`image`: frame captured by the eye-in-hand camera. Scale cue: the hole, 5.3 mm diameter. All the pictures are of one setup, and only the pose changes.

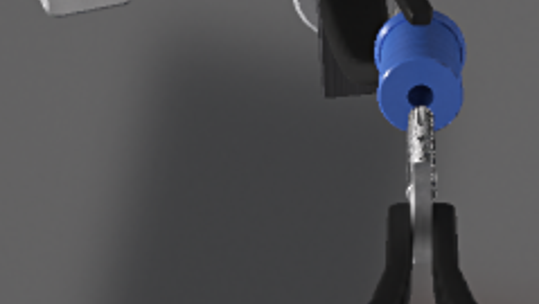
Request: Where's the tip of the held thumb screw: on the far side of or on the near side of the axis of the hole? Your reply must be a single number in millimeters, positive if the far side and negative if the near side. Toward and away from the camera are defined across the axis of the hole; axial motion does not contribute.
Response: 0.0

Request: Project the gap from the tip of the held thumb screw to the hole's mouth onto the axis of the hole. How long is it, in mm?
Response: 9.0 mm

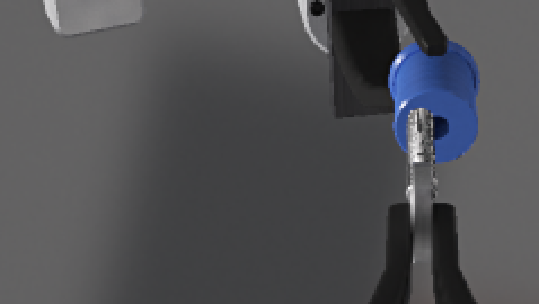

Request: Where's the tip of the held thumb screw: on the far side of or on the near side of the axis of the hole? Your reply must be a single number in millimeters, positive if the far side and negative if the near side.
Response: -6.5

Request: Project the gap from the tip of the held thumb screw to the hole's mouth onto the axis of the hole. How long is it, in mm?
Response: 8.8 mm

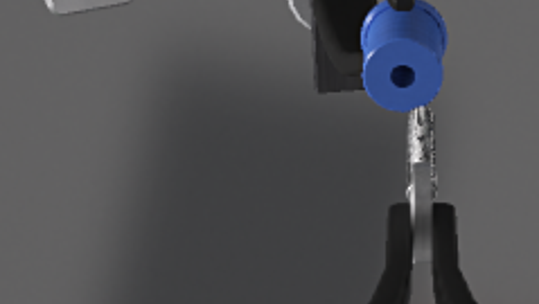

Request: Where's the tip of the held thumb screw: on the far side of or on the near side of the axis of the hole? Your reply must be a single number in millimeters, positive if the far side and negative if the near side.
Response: -1.0

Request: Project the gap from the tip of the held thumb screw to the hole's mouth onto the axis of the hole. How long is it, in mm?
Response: 21.6 mm

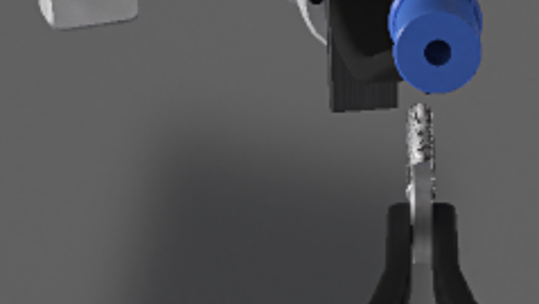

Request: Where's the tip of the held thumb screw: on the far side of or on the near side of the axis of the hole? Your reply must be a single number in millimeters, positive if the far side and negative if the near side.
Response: 10.2

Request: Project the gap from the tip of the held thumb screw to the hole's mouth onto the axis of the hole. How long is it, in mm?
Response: 5.9 mm

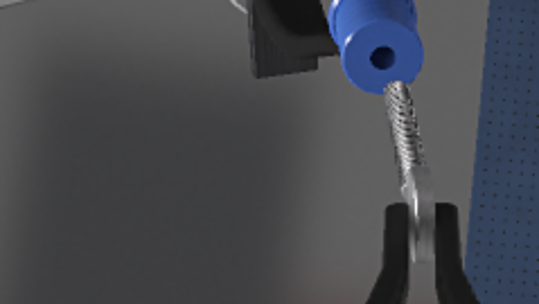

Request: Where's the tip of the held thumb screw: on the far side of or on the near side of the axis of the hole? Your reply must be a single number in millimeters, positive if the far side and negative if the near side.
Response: -1.5

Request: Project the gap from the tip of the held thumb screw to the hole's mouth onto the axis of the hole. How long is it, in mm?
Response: 19.0 mm

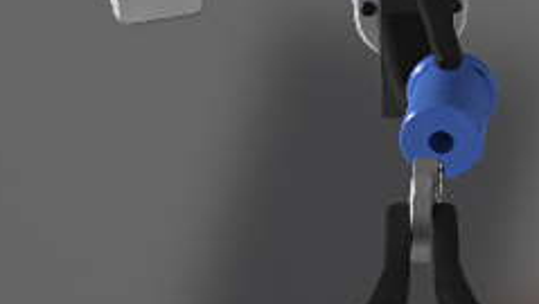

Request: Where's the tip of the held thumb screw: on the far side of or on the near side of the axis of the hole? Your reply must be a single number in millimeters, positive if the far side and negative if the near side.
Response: 1.4

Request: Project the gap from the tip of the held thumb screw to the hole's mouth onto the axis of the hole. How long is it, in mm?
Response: 9.2 mm

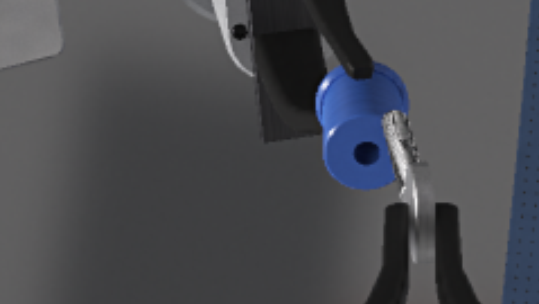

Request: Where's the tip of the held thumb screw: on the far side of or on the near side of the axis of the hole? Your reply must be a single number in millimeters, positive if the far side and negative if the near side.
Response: -7.5

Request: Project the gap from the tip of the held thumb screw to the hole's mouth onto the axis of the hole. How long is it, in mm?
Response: 2.1 mm

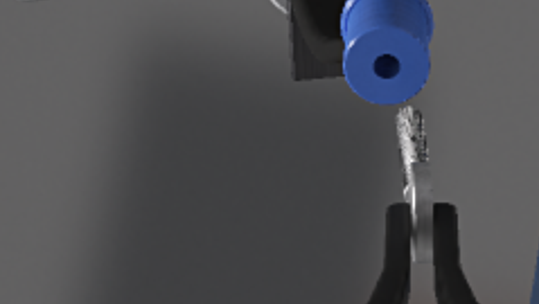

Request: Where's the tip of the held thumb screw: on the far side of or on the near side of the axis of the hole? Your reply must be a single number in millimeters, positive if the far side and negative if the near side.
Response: 6.9

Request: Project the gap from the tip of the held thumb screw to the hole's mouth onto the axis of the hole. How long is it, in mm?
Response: 8.4 mm
